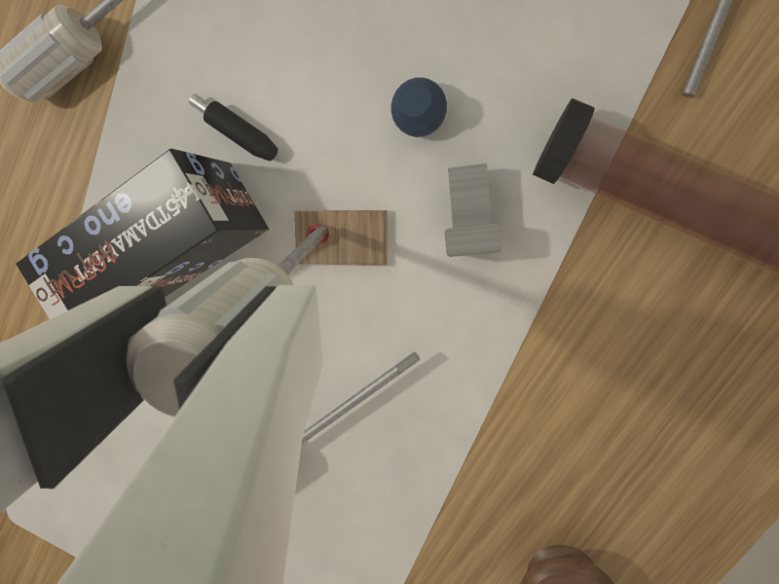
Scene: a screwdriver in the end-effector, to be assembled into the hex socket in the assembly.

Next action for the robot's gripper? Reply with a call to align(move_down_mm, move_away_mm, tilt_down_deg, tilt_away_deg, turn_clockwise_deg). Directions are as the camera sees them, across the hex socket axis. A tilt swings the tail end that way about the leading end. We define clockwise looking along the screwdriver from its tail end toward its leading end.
align(1.7, 3.6, -12, 6, 0)

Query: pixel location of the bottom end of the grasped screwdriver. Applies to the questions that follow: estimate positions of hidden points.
x=322, y=229

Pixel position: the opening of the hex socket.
x=315, y=234

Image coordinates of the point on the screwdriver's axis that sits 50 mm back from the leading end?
x=290, y=262

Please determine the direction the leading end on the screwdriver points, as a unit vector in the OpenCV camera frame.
[0.07, -0.34, 0.94]

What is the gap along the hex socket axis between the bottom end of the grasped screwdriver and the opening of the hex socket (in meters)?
0.0005 m

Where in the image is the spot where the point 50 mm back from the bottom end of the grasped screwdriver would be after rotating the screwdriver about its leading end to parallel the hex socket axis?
x=272, y=231

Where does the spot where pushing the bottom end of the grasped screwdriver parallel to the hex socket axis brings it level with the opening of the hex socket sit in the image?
x=323, y=229
